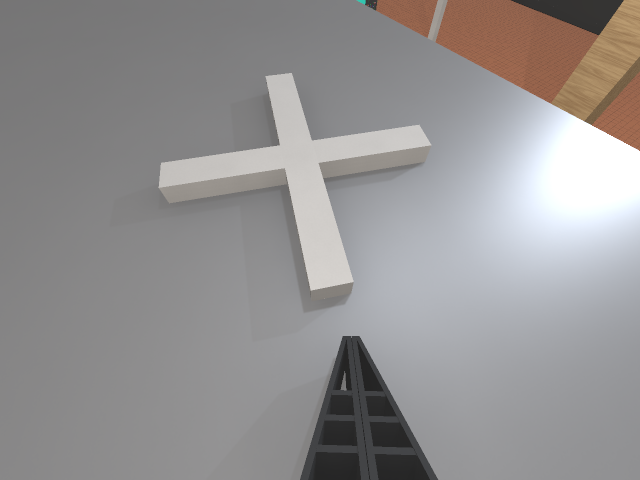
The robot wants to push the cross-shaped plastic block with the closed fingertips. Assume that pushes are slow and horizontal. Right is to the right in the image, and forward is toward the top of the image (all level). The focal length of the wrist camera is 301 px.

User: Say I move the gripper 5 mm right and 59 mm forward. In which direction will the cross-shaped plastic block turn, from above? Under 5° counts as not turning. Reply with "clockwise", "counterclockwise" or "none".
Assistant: counterclockwise
